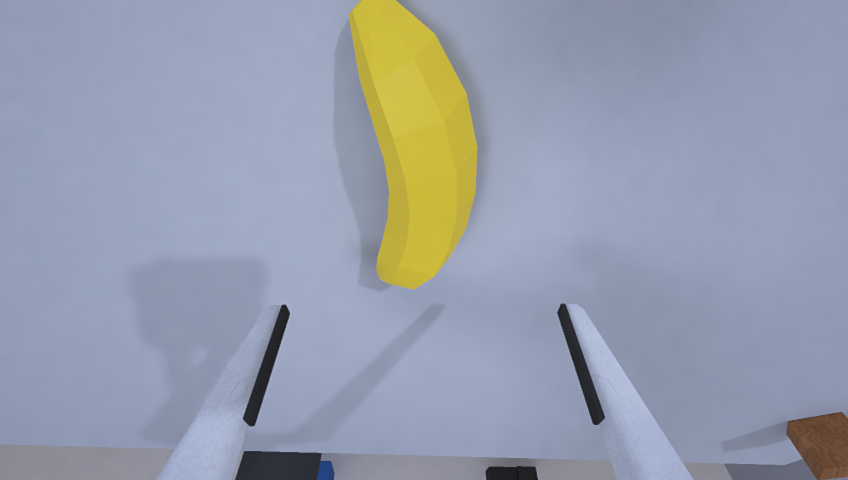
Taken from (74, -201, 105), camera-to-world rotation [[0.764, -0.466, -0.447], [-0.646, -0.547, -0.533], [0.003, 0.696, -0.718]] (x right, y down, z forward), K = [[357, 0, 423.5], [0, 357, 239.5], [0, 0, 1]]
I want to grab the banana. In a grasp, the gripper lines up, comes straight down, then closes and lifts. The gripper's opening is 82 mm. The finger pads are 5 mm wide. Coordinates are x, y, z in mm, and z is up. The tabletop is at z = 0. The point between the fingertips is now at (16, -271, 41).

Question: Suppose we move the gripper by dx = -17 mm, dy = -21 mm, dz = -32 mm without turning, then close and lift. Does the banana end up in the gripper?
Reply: No.
